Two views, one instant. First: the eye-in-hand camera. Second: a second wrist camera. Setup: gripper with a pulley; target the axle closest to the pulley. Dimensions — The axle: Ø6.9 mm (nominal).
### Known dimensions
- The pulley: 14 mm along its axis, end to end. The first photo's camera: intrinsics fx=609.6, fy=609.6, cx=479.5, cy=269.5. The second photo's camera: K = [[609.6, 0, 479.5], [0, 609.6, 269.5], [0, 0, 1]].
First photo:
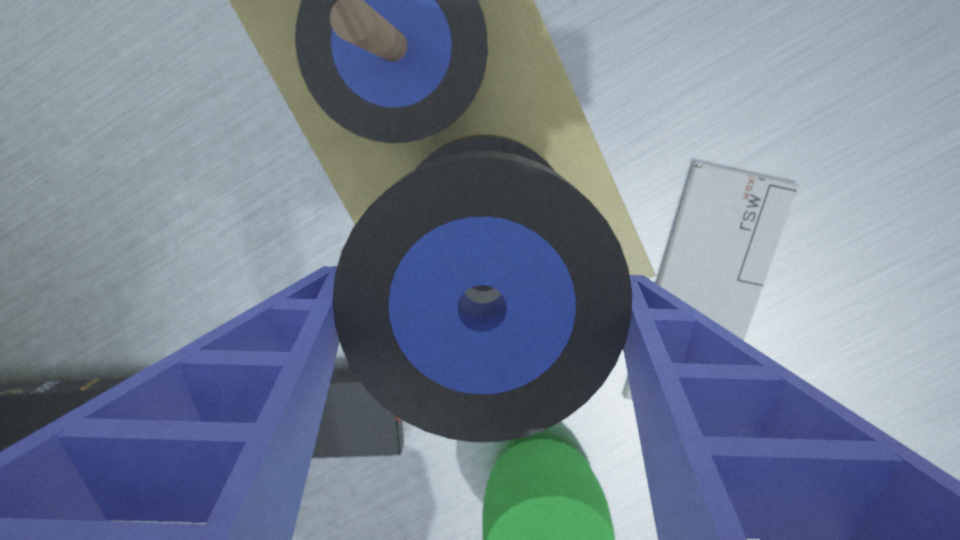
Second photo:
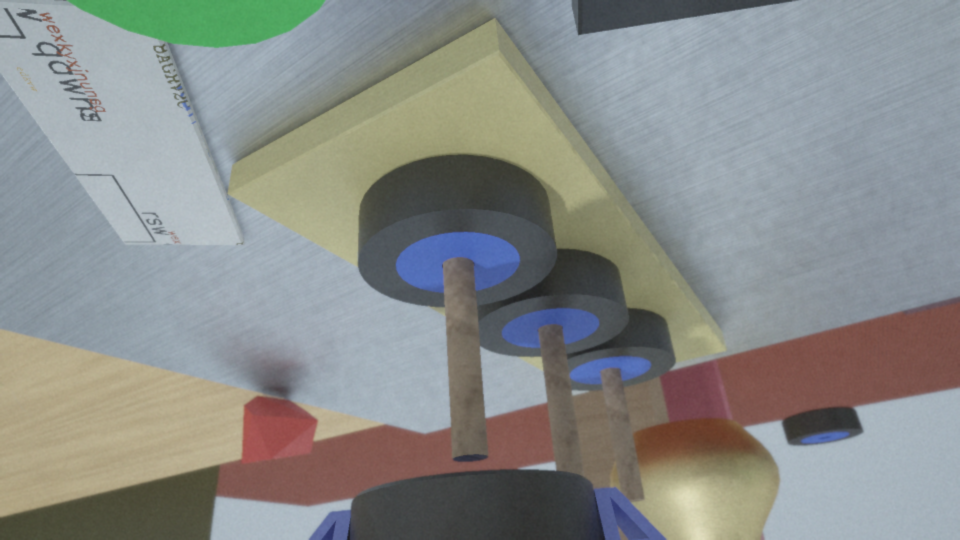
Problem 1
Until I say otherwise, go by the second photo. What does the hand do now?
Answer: It's lined up and straight, so slide it straight on.
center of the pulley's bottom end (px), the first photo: (482, 282)
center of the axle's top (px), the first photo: (483, 273)
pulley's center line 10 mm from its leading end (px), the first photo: (482, 300)
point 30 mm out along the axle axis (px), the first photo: (481, 332)
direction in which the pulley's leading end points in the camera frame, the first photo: [0.01, -0.26, 0.97]
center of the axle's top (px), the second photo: (470, 458)
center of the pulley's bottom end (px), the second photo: (472, 492)
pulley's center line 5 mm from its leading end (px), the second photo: (474, 521)
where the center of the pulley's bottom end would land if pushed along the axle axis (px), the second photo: (470, 458)
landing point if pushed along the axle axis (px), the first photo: (483, 273)
